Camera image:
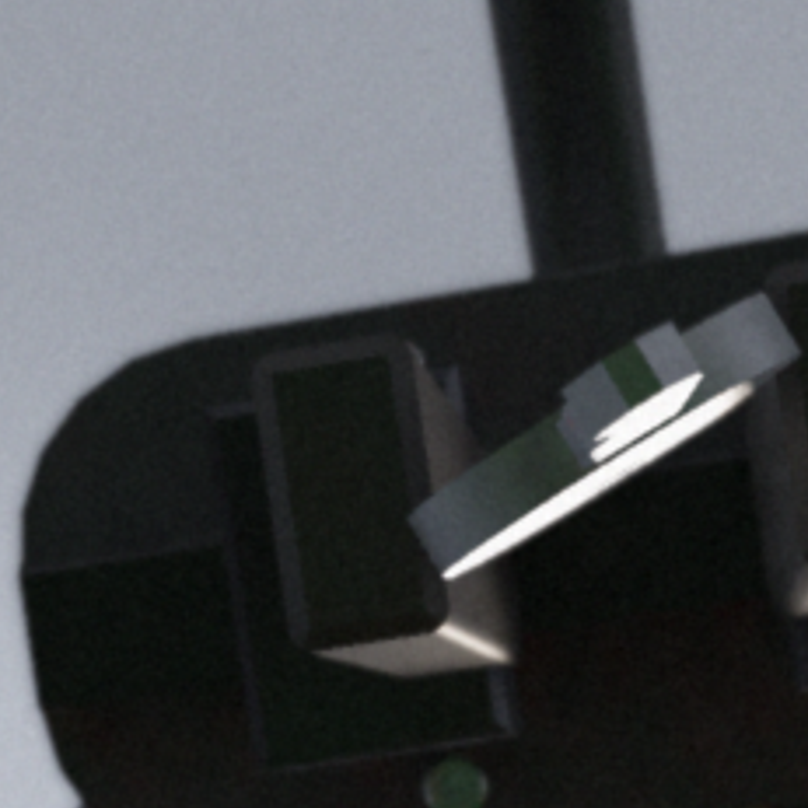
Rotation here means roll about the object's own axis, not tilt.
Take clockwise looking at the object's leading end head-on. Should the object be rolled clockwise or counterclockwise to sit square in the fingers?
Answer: Clockwise
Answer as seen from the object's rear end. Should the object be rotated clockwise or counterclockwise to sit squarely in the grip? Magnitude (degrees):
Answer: Counterclockwise, 23 degrees
